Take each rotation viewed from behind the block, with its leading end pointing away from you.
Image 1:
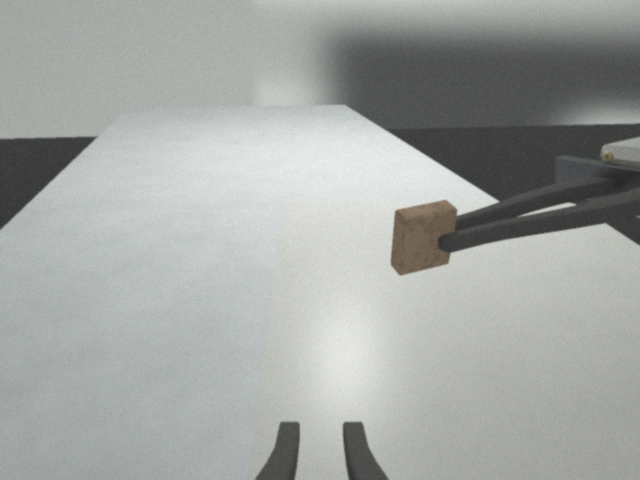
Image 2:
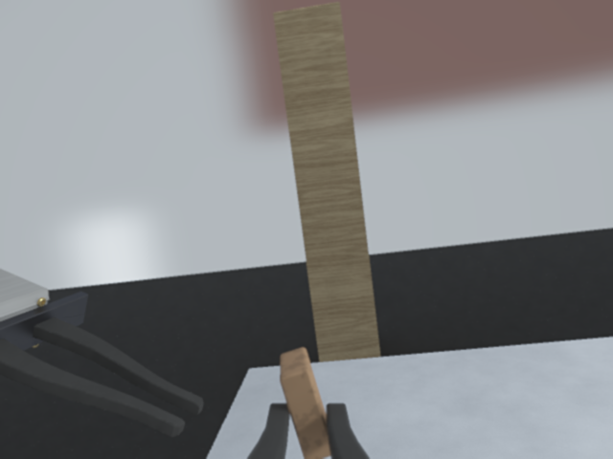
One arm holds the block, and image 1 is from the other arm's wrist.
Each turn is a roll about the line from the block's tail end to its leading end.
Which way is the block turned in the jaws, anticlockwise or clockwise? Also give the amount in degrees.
17 degrees anticlockwise
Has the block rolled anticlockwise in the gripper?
yes
